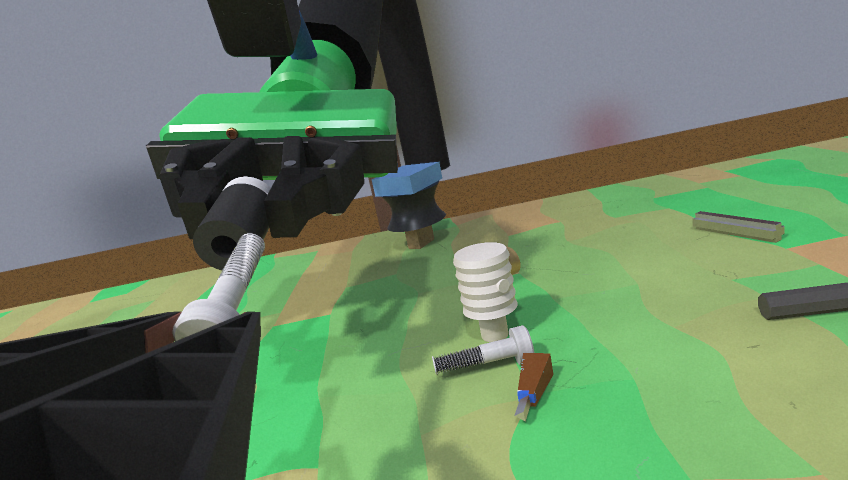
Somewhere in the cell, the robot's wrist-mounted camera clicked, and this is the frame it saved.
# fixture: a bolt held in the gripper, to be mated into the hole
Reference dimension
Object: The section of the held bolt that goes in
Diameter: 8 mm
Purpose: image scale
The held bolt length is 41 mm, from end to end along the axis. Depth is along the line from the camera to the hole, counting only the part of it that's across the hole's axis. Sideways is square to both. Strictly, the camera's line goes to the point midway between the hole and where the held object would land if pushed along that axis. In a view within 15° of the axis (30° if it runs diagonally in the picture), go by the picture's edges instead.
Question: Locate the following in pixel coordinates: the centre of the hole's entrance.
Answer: (224, 246)
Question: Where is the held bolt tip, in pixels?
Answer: (252, 243)
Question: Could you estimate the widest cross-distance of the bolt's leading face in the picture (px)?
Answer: 26
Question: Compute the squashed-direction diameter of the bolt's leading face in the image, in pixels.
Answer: 20
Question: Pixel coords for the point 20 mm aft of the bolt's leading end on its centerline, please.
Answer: (231, 285)
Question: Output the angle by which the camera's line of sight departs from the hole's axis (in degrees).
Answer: 40
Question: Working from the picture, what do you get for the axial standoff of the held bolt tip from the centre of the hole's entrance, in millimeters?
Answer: 11
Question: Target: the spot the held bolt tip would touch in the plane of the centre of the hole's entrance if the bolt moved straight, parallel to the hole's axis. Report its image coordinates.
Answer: (262, 223)
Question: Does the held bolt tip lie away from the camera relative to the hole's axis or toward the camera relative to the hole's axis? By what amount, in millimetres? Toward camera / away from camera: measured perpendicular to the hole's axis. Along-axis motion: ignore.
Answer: 15 mm toward
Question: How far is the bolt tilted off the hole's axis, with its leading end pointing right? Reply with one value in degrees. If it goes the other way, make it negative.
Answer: 0
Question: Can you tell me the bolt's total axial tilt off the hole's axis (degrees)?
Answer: 0
